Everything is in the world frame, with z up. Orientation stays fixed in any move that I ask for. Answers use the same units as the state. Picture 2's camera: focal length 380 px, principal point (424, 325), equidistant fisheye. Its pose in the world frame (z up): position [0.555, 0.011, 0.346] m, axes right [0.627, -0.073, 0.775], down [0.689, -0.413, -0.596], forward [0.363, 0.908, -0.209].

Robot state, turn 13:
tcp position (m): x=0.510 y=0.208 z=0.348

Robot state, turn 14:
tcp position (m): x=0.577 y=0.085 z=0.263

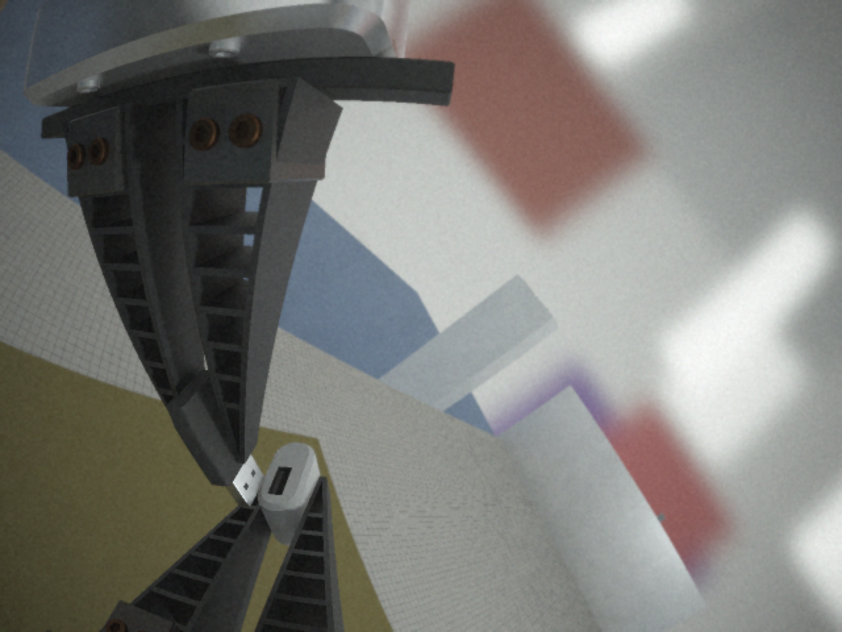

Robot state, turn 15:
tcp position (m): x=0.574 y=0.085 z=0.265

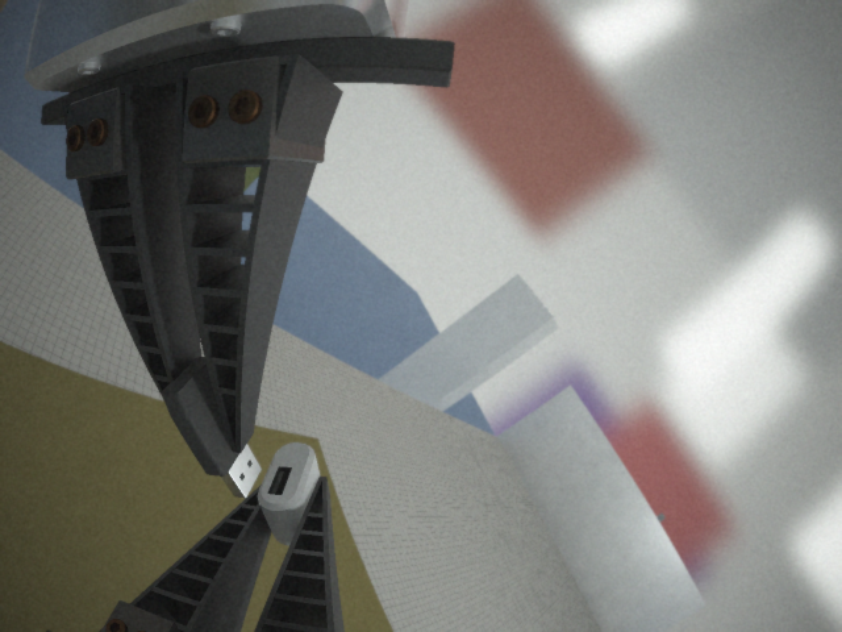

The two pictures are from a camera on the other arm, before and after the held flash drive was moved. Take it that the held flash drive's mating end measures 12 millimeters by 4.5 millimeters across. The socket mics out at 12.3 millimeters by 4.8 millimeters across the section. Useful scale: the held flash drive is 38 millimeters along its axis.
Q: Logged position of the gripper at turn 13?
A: x=0.510 y=0.208 z=0.348
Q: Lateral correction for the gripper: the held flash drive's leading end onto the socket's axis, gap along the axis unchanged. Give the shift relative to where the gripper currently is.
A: x=0.005 y=0.007 z=0.006
